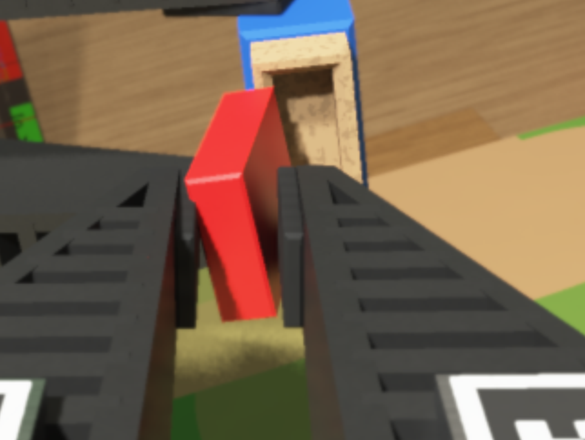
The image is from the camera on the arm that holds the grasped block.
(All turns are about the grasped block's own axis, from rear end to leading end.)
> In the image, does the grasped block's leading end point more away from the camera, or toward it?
Away

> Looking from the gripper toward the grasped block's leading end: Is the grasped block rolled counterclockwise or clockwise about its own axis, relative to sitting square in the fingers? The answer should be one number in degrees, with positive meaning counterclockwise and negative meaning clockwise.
12

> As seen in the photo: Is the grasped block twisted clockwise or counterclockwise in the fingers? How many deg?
Counterclockwise, 12°

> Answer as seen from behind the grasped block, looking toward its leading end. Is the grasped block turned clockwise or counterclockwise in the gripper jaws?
Counterclockwise

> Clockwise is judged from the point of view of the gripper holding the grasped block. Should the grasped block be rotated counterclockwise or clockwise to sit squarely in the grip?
Clockwise
